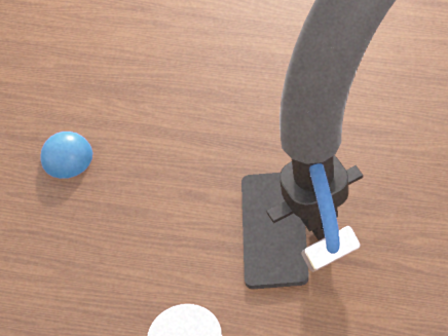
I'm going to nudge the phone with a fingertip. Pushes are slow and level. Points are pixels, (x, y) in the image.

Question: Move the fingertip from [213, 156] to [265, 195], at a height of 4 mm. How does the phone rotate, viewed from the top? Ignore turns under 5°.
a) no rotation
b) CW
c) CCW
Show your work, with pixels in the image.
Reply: In the image, it goes mostly right.
The center of mass is at [274, 228].
The push's line passes above the center of mass.
Pushing right, above the center of mass, turns it clockwise.
Answer: b
